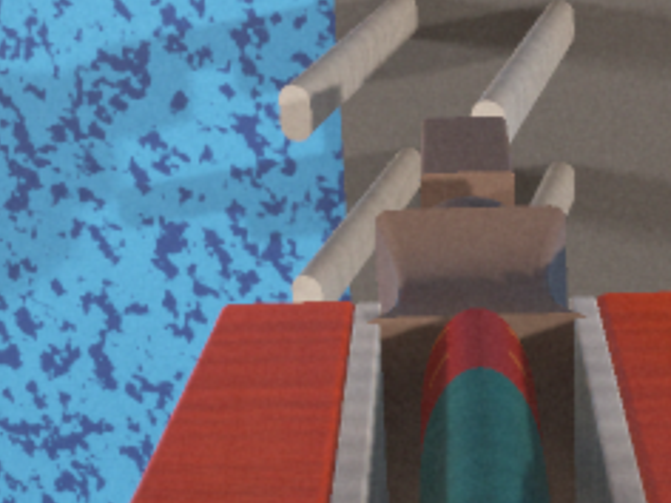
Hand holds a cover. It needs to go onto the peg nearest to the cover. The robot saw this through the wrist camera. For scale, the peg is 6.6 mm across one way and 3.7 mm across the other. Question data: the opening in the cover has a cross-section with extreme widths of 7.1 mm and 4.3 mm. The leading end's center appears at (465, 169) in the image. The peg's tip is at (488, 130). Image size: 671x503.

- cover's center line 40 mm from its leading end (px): (480, 432)
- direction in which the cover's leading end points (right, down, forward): [0.00, -0.24, 0.97]
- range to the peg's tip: 12.9 cm
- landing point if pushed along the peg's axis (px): (498, 119)
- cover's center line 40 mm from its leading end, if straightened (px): (296, 423)
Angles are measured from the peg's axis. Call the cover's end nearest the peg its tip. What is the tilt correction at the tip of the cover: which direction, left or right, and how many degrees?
Right, 17°
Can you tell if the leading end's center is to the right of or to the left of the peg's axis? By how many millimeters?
right, 1.0 mm
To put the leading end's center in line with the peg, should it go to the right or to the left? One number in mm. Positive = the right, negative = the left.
-1.0
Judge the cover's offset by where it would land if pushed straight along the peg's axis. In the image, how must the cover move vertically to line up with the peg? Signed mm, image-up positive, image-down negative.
-1.4 mm
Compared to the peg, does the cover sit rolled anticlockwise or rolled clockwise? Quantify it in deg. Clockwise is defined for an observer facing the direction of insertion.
0°
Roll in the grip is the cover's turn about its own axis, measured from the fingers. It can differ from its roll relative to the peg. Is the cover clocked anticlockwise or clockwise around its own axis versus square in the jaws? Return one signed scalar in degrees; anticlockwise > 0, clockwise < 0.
0
